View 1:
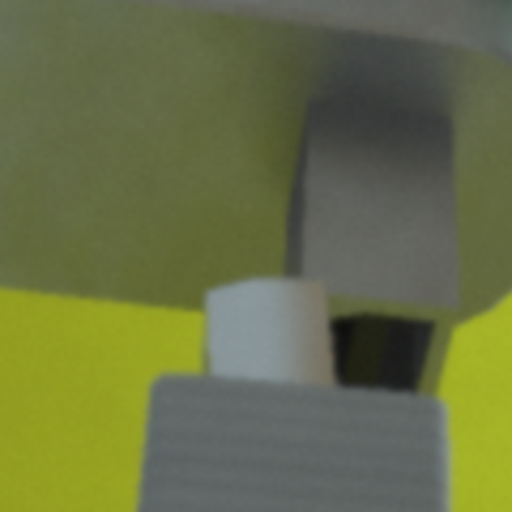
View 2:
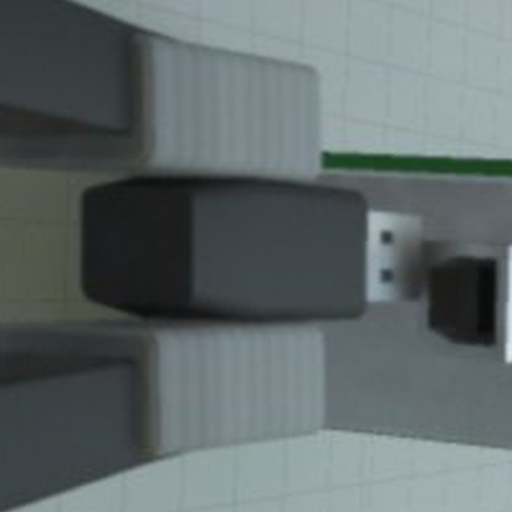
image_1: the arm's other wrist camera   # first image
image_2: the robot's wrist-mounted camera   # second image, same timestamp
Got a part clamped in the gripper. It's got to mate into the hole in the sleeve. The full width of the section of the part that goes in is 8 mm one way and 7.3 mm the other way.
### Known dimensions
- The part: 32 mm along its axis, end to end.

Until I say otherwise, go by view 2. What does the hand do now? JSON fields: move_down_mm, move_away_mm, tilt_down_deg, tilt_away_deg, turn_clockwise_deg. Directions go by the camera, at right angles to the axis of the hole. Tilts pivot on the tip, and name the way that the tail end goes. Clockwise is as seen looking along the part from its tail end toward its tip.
{"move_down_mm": 4.0, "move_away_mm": -7.2, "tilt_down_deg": 1, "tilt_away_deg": 5, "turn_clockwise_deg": 2}
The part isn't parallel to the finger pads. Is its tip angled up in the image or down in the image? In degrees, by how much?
1 degree down
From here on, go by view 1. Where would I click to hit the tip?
[260, 322]
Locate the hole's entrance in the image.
[366, 359]
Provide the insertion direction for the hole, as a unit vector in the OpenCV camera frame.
[-0.01, -0.60, 0.80]
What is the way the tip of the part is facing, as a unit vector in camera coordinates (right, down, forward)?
[-0.10, -0.59, 0.80]
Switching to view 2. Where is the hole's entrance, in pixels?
[462, 300]
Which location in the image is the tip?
[388, 258]
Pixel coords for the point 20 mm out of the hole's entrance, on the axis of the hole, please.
[311, 303]
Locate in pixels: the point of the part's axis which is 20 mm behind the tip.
[244, 250]
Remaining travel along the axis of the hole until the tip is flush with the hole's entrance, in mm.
1.5 mm
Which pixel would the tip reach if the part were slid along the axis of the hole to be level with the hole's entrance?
[398, 258]
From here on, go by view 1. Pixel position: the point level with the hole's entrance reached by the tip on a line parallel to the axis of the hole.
[261, 306]
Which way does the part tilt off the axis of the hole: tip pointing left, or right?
Left
